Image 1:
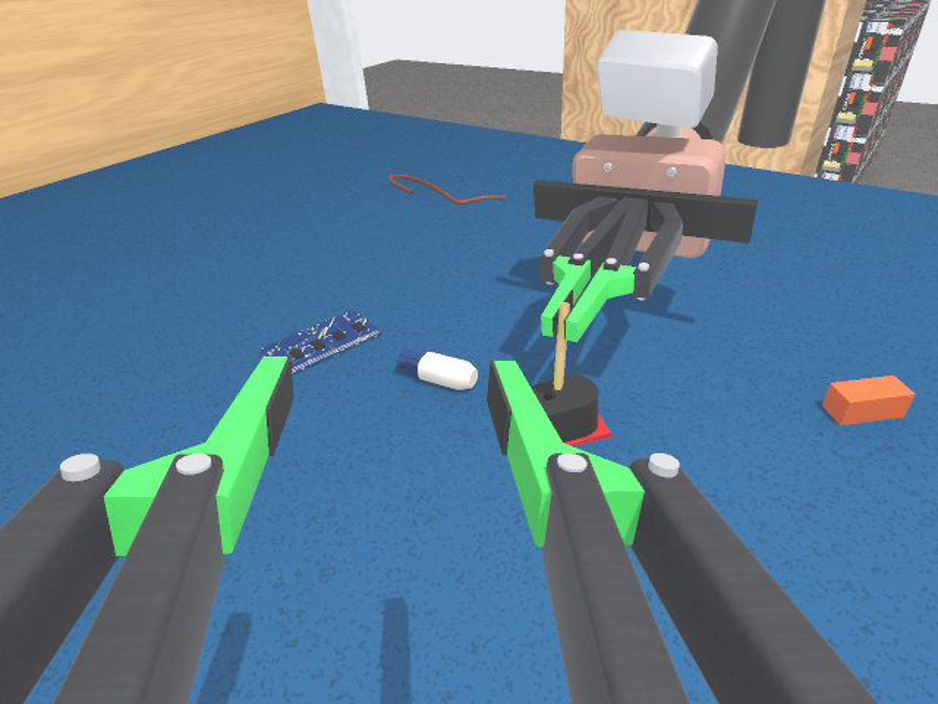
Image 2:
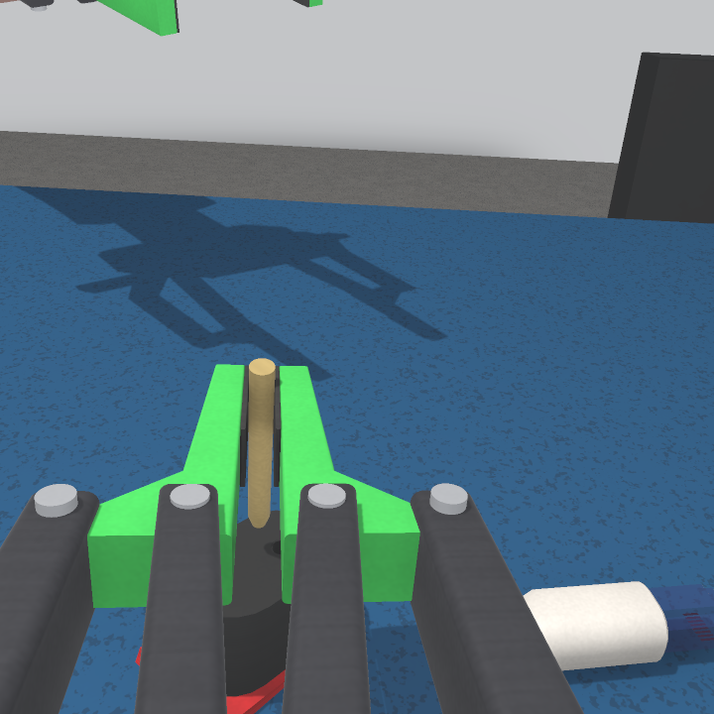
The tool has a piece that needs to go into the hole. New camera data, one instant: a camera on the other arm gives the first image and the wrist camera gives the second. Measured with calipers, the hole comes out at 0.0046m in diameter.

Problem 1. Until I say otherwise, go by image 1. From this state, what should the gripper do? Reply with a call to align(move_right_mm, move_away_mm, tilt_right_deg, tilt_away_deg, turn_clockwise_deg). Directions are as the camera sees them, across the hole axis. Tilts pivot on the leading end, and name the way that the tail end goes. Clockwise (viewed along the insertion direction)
align(-4.8, 1.9, -7, -13, 0)
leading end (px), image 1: (557, 388)
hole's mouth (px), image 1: (547, 396)
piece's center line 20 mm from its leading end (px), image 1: (561, 348)
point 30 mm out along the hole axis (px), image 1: (544, 345)
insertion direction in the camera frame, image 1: [0.13, 0.79, 0.60]
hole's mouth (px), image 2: (283, 546)
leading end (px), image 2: (258, 522)
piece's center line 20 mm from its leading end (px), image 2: (260, 454)
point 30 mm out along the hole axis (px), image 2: (290, 420)
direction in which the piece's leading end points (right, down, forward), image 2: [-0.10, 0.77, 0.63]
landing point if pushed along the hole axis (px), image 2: (257, 547)
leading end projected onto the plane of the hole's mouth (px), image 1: (558, 399)

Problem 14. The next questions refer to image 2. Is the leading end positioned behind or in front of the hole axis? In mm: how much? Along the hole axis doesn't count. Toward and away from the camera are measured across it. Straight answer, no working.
0 mm
